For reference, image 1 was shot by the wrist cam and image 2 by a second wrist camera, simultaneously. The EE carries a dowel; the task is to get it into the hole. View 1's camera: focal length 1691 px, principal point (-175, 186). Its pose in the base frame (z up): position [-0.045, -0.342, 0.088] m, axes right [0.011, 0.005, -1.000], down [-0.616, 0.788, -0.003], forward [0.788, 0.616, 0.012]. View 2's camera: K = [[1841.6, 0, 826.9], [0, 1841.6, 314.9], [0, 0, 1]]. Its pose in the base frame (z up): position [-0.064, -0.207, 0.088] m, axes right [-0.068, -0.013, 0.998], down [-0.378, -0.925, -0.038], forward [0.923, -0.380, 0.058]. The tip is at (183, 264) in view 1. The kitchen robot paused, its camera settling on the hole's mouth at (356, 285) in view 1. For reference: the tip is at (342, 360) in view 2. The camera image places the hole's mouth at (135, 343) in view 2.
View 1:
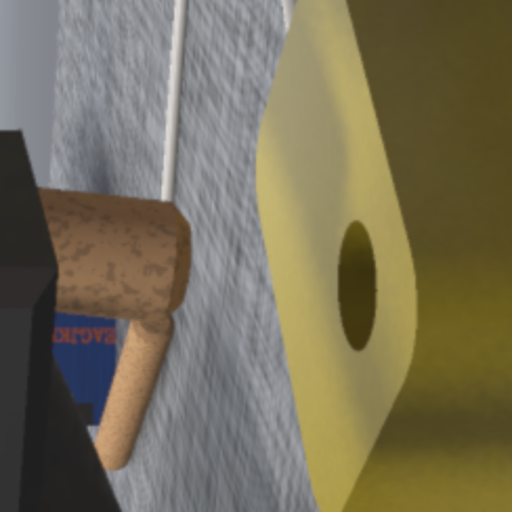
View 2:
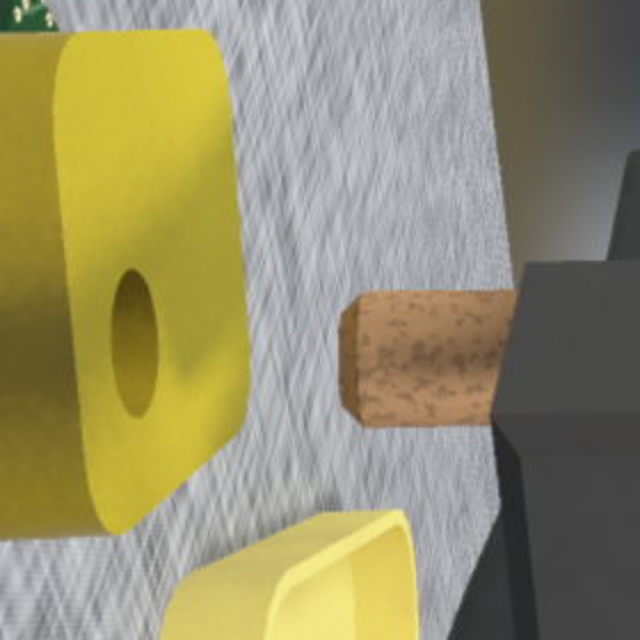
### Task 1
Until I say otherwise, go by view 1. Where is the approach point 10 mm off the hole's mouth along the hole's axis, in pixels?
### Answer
(226, 285)
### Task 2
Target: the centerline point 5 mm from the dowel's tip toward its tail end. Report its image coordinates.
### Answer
(118, 257)
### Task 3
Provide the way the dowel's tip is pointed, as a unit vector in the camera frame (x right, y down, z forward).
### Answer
[0.99, 0.11, -0.04]
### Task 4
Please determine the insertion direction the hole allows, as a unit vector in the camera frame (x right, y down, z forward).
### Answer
[1.00, 0.00, -0.01]
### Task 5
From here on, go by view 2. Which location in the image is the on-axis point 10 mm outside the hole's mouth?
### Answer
(286, 337)
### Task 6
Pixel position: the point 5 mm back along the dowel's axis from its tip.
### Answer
(417, 358)
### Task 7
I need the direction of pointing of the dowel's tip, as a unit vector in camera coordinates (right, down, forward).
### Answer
[-0.99, 0.01, -0.16]
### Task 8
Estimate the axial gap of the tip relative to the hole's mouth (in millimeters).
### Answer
13.5 mm
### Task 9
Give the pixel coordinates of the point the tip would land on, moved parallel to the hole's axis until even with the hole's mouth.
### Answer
(141, 367)
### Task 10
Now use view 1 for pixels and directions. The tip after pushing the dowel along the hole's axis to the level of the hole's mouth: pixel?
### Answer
(360, 264)
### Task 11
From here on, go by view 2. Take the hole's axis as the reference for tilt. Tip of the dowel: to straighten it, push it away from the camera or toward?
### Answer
Away
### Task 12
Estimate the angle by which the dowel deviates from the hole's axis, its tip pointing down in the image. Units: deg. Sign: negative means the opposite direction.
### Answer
-1
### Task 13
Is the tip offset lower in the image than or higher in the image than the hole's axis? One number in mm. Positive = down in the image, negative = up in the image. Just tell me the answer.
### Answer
+1.7
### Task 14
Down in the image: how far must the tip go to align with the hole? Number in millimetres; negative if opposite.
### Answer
-1.7
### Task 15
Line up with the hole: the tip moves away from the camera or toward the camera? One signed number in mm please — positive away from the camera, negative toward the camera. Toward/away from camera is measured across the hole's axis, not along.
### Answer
-1.0
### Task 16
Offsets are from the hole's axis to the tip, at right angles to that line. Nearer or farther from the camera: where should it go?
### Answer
nearer
